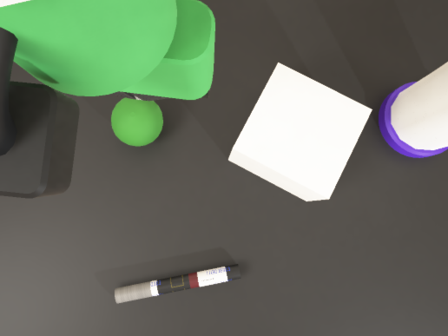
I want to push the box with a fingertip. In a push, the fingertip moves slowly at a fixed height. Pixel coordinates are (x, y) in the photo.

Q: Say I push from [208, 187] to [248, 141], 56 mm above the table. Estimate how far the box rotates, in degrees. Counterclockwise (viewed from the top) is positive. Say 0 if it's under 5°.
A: -13
